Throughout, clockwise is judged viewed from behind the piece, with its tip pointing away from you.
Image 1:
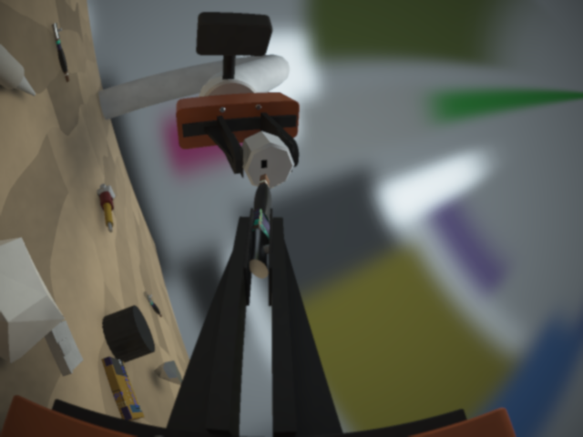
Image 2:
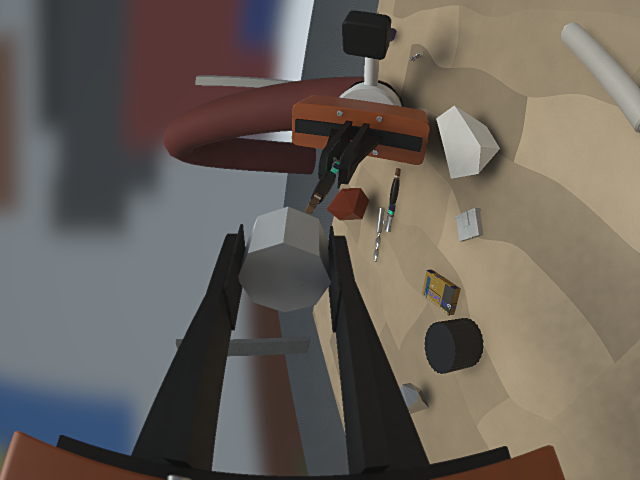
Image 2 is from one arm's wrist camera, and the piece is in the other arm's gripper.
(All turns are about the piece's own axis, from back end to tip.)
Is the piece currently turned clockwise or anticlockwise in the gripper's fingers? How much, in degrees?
Anticlockwise, 23°
